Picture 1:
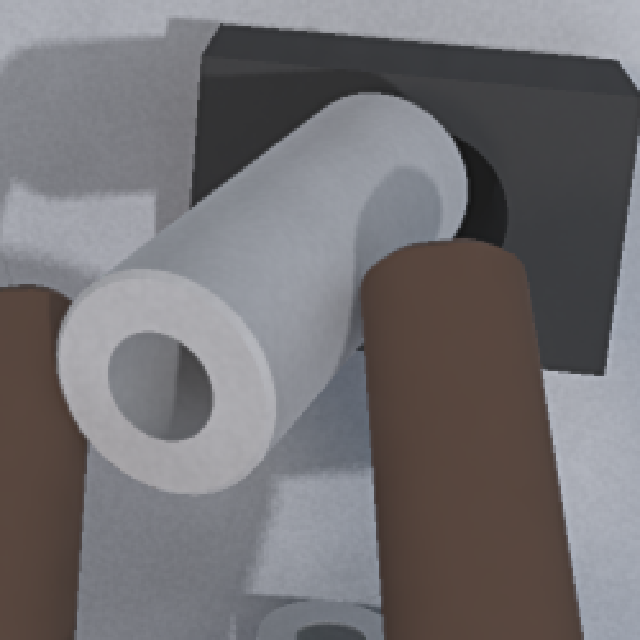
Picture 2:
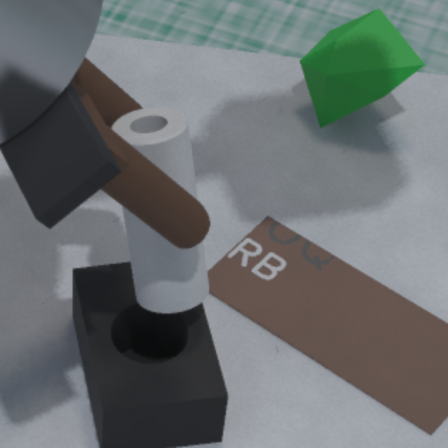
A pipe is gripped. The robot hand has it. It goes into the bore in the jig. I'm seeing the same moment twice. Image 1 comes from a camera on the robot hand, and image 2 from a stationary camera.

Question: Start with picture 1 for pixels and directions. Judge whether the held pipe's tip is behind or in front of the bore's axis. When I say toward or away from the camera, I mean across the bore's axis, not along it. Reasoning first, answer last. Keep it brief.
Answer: Picture 1: tip at (379, 181), bore at (414, 217)
Picture 2: tip at (172, 292), bore at (149, 332)
Let g be the gap along the axis, d the offset away from picture 1's camera, and s the offset to the right in picture 1
s ≈ -3.7 mm
In picture 1 it looks -3.9 mm out along the axis: 0.29 g + 0.96 d + 0.04 s = -3.9
In picture 2 it looks 10.9 mm out along the axis: 0.61 g - 0.28 d - 0.74 s = 10.9
Solving: g = 10.2 mm, d = -7.0 mm
=> In front
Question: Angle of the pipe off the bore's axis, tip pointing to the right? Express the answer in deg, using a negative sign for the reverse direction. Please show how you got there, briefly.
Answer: Tip at (379, 181)
30 mm back along its center line: (262, 290)
If it were straight, that would be at (376, 274)
The difference has a component of 115.4 px to the left
At about 11.58 px/mm, that's 115.4 / 11.58 = 10.0 mm
Its tail end leans asin(10.0 / 30) = 19° that way, so its tip points to the right
=> 19
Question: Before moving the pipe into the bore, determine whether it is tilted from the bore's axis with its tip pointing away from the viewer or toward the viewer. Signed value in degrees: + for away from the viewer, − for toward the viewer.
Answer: -4
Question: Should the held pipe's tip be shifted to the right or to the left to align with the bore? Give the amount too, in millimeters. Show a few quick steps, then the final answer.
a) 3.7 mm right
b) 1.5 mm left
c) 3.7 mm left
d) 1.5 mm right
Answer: Tip at (379, 181), bore at (414, 217)
Gap along the axis ≈ 10.2 mm
Pushed straight in, it lands at (379, 156)
Its miss has a component of 34.0 px to the left
Scale that way ≈ 9.11 px/mm
Offset = 34.0 / 9.11 = 3.7 mm
=> a
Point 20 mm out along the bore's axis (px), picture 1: (417, 275)
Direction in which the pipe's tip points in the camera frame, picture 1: [0.42, -0.29, 0.86]
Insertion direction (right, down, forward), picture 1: [0.10, -0.24, 0.97]
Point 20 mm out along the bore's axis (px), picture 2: (152, 284)
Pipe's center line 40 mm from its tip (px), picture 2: (153, 158)
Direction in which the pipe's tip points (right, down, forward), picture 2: [0.19, 0.84, 0.51]
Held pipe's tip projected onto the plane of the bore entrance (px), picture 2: (170, 316)
